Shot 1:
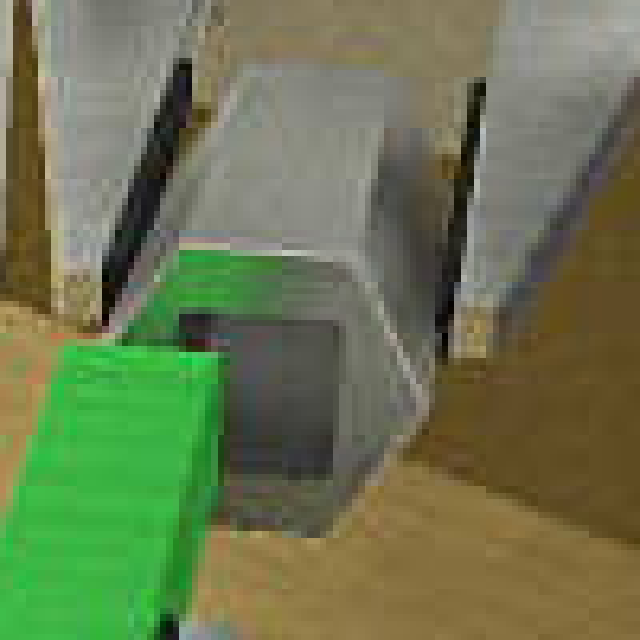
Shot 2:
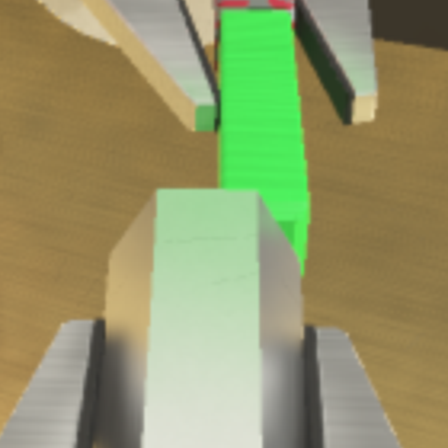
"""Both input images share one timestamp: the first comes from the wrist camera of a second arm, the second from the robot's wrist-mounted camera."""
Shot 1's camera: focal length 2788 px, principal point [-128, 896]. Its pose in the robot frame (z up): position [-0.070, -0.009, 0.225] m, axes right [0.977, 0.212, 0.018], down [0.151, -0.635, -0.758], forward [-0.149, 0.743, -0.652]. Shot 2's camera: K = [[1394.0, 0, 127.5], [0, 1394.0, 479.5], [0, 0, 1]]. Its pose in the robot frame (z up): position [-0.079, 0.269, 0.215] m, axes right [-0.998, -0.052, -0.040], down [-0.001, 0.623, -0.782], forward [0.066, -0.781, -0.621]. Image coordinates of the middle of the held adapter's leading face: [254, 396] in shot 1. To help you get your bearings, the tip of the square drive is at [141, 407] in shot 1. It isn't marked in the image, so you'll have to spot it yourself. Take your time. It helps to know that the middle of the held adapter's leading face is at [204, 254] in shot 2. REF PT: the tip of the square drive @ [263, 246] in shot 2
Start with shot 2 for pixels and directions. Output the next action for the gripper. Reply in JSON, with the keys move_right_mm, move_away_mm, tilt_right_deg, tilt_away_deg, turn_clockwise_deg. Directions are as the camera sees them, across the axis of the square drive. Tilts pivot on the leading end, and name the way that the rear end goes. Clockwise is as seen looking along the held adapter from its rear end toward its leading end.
{"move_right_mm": 6.3, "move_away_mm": 0.5, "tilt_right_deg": 0, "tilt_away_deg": -9, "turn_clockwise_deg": 0}
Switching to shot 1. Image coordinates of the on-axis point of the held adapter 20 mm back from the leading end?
[284, 289]
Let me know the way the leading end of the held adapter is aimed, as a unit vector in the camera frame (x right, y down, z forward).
[-0.21, 0.50, -0.84]
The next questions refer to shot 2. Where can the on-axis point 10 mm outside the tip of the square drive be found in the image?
[265, 295]
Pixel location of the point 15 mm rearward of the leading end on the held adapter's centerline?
[202, 350]
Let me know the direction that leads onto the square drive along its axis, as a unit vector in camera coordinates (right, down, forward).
[0.05, -0.64, 0.77]
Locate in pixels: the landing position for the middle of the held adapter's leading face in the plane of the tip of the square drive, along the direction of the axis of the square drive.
[204, 243]
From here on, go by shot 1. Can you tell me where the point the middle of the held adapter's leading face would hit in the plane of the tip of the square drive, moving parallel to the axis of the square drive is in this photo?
[250, 415]
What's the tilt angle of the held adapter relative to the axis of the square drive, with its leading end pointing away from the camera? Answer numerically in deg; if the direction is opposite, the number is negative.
-8
